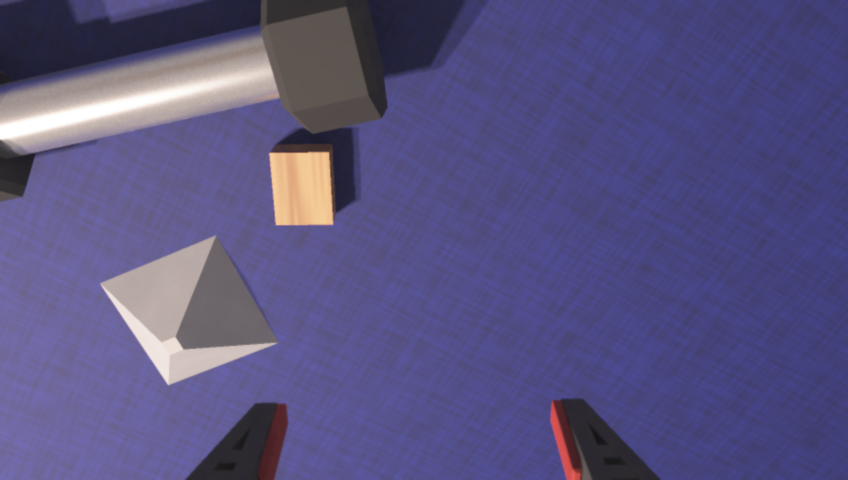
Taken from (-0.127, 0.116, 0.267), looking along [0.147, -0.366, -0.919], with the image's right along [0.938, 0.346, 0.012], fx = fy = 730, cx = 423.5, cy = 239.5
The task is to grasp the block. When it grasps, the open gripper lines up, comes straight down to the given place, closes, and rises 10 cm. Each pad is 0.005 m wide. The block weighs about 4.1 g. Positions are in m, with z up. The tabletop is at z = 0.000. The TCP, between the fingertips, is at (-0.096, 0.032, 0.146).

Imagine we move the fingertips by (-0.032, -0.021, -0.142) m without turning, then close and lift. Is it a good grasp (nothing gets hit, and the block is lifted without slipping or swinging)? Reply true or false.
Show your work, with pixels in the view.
Open fingertips: (249, 206) and (387, 204)
Their height above the table: 0.004 m
Way in: clear.
The fingers overlap it by 0.008 m from their tips.
Width at the pads: 0.021 m
Once gripped, the pads press on it head-on.
Weight: about 4.1 g
Center of mass: (304, 184), 0.009 m horizontally from the middle of where it's gripped
The pads can hold that.
Answer: true

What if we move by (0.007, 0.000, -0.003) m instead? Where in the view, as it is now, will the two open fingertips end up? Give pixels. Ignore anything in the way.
(322, 413) and (578, 410)

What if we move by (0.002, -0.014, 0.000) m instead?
(276, 465) and (530, 462)

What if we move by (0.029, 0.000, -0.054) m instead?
(420, 322) and (613, 320)

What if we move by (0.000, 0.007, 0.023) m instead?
(276, 466) and (590, 462)

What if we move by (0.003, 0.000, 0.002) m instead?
(300, 423) and (565, 420)

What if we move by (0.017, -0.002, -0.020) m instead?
(371, 387) and (600, 384)

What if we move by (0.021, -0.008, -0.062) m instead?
(384, 323) and (568, 321)
